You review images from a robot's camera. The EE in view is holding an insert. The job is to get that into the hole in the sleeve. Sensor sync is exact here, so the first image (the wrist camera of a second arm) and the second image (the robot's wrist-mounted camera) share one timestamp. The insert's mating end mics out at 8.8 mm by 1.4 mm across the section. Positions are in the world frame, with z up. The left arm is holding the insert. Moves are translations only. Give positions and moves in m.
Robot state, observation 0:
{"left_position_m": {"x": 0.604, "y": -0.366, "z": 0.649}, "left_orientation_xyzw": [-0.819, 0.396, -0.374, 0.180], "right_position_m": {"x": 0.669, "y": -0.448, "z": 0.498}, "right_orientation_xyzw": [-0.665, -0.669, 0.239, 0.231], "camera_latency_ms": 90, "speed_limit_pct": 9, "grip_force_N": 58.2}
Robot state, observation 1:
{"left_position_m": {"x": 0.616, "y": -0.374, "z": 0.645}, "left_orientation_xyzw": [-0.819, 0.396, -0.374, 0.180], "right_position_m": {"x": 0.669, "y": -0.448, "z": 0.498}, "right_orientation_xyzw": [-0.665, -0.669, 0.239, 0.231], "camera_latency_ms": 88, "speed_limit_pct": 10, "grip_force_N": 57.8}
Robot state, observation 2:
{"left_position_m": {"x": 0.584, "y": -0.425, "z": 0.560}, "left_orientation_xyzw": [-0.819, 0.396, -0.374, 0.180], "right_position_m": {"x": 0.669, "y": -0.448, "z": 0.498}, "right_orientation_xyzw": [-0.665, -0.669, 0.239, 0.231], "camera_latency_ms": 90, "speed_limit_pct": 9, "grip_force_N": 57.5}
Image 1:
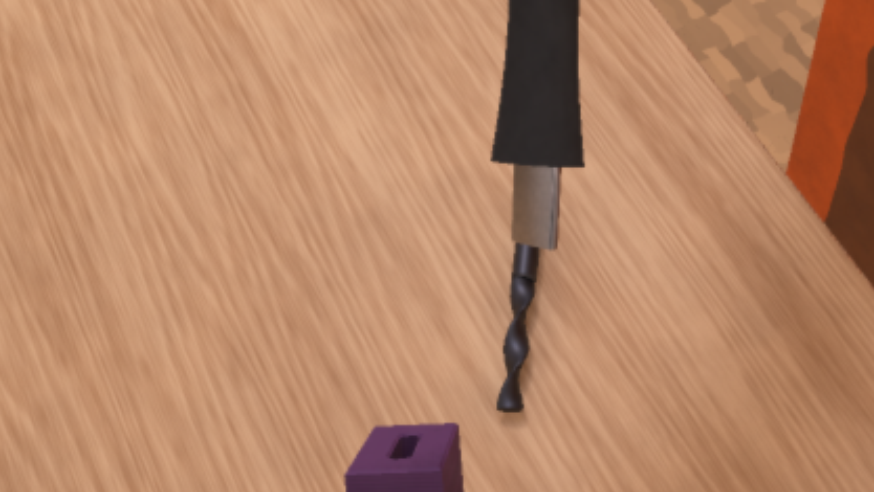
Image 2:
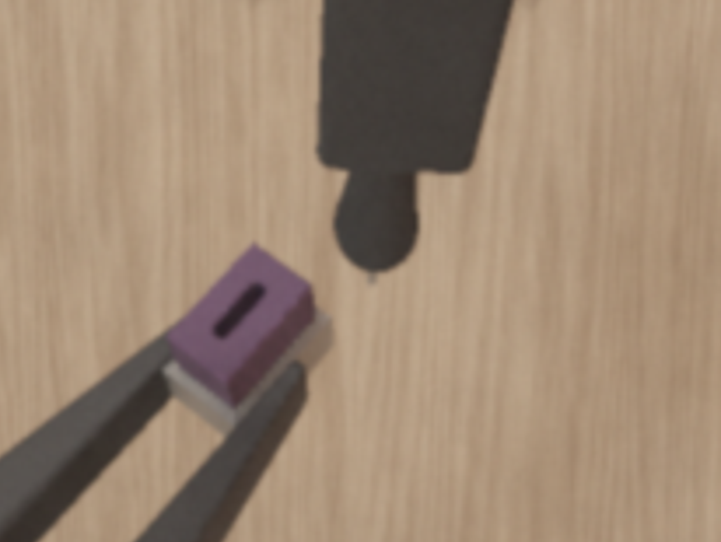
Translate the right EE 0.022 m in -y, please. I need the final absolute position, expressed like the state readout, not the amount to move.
{"x": 0.669, "y": -0.470, "z": 0.498}
